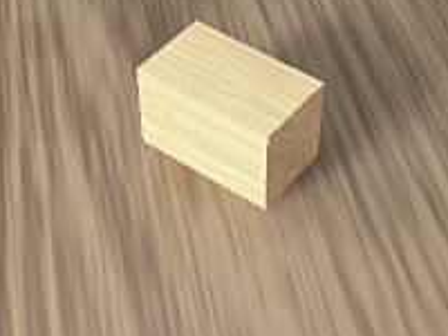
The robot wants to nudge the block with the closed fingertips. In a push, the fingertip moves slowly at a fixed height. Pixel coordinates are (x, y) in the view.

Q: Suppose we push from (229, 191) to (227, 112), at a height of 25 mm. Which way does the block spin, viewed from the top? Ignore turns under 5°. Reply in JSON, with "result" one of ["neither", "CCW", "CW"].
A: {"result": "CCW"}
